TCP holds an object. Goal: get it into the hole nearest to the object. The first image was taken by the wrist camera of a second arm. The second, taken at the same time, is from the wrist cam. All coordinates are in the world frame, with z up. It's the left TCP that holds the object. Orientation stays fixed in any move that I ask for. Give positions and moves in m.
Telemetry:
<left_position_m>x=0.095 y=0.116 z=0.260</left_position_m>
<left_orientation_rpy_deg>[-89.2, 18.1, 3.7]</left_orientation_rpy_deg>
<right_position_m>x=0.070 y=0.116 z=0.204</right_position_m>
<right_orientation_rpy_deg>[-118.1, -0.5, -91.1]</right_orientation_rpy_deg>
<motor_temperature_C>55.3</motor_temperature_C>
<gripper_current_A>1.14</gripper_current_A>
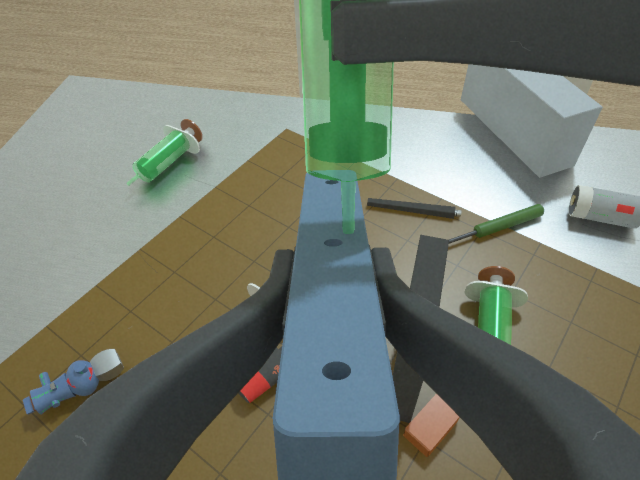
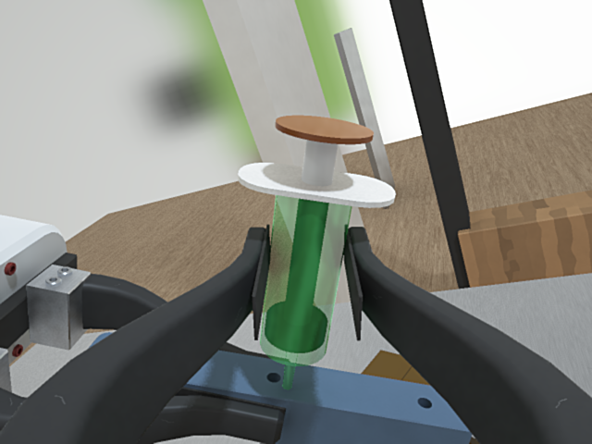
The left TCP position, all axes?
x=0.095 y=0.116 z=0.260
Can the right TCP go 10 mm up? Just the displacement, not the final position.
x=0.000 y=0.000 z=0.010
